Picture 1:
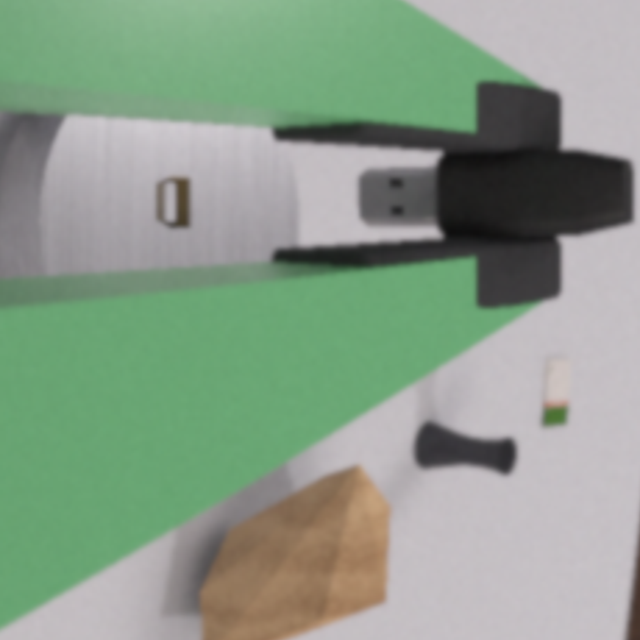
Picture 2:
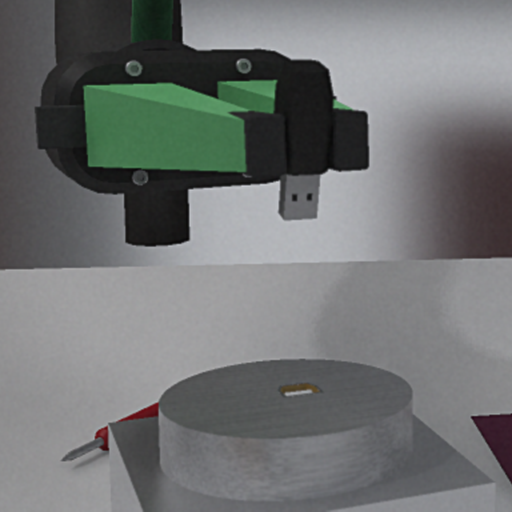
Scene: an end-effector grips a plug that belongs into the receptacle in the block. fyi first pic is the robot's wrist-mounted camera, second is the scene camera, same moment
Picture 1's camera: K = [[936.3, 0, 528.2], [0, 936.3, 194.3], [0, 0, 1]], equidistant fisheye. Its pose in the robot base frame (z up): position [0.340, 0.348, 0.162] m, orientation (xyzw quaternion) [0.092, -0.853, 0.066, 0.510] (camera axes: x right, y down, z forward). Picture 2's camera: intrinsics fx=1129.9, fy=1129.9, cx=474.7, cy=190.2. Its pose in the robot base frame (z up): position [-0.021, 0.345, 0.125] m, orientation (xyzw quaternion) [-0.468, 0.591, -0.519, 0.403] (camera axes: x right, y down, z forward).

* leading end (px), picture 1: [368, 197]
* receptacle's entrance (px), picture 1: [173, 202]
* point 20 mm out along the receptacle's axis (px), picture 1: [257, 200]
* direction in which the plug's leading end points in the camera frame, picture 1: [-0.97, 0.02, 0.24]
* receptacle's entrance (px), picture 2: [298, 389]
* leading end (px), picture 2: [295, 214]
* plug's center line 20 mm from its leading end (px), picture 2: [301, 132]
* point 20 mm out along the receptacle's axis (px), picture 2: [297, 307]
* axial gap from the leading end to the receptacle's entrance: 42.1 mm
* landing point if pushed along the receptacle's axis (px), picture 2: [297, 388]
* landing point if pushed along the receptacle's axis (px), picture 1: [170, 201]
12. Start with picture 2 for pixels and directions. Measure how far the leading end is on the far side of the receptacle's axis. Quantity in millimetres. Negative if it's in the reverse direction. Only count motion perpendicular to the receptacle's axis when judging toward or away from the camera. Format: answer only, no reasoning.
0.7
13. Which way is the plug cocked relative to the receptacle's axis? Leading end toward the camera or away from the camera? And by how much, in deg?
13 degrees away
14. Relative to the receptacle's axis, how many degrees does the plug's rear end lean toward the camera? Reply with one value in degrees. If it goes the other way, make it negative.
13
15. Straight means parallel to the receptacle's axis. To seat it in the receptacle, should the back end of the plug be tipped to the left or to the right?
left
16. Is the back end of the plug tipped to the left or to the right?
right
